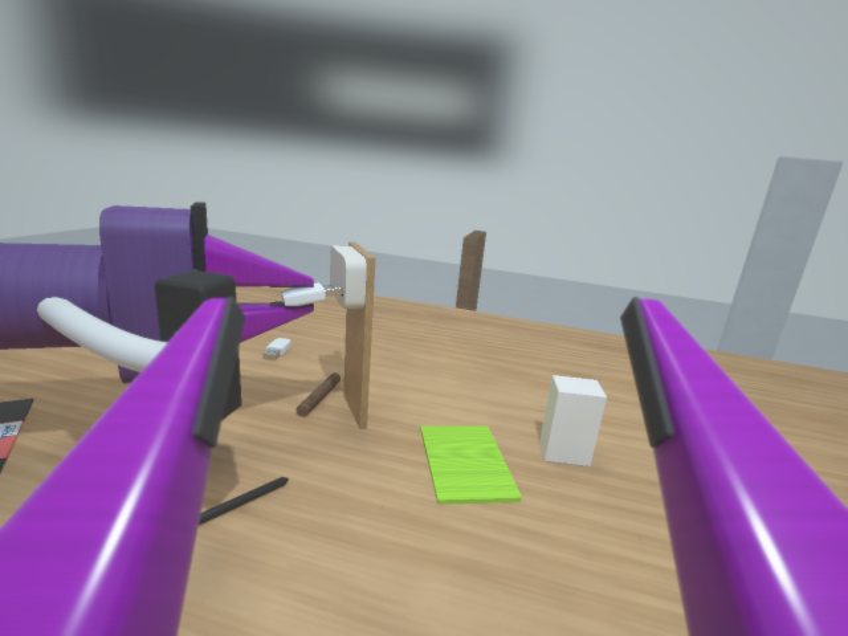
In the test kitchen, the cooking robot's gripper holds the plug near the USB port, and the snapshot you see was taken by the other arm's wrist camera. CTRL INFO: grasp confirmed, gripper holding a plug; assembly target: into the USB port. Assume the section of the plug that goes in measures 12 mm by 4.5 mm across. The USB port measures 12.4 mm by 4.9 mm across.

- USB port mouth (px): (341, 291)
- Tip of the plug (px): (340, 288)
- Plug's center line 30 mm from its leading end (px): (294, 296)
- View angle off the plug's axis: 78°
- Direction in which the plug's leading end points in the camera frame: [0.91, -0.21, 0.36]
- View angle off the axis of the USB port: 78°

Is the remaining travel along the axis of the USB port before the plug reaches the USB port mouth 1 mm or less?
Yes
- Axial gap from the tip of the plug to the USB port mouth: 0.7 mm
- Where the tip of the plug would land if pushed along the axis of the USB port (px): (341, 288)

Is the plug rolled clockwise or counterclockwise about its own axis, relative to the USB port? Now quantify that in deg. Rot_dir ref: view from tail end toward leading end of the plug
Unclear from this view: somewhere between 11° clockwise and 23° counterclockwise. I'd look again from closer, or from another side.

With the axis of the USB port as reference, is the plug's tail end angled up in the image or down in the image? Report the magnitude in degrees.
Down, 9°

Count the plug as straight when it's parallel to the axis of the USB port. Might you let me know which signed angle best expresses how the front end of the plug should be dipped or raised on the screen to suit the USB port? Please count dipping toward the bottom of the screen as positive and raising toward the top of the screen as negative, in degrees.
+9°

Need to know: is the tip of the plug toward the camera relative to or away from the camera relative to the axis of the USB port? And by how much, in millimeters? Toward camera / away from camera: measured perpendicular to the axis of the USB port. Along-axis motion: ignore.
Unclear from this view: probably between 7.0 mm toward and 10.0 mm away. I'd look again from closer, or from another side.

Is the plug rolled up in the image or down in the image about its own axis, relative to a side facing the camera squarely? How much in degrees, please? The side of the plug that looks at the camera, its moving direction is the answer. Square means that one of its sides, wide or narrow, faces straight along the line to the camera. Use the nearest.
Hard to tell from this view: somewhere between 12° up and 22° down. I'd look again from closer, or from another side.
